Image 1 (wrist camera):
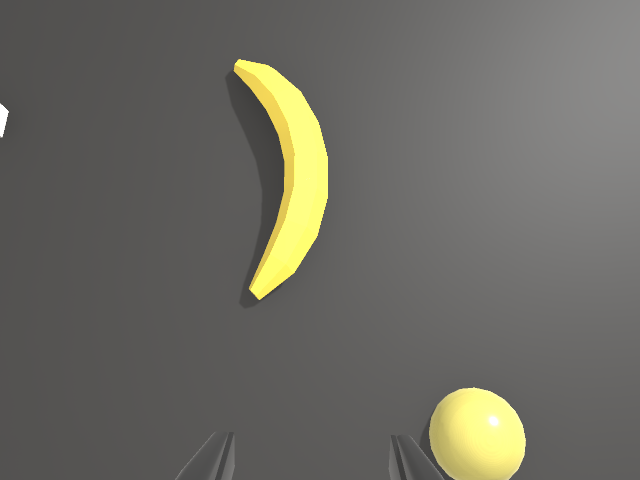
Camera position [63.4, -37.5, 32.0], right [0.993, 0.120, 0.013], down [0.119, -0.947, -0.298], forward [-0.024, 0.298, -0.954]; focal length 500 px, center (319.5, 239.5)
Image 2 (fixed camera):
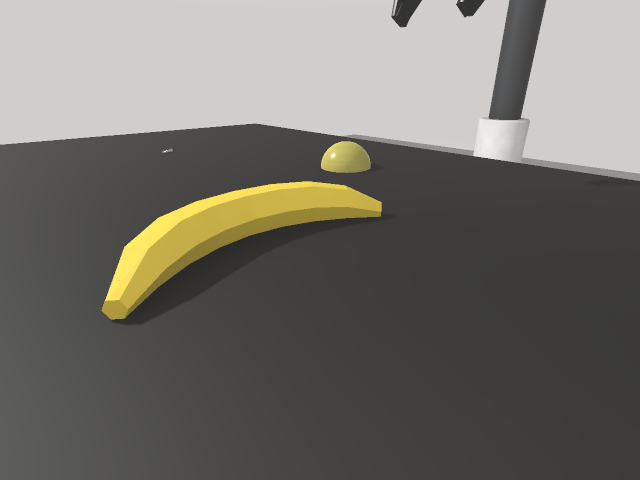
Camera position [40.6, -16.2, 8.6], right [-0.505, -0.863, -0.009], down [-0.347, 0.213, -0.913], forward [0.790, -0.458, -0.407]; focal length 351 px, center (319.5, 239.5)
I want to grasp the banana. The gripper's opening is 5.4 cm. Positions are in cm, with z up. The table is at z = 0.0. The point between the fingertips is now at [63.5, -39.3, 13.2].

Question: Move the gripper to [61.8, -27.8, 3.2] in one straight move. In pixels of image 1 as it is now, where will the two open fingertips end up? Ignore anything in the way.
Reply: [262, 225] and [351, 227]

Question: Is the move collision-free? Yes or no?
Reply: Yes
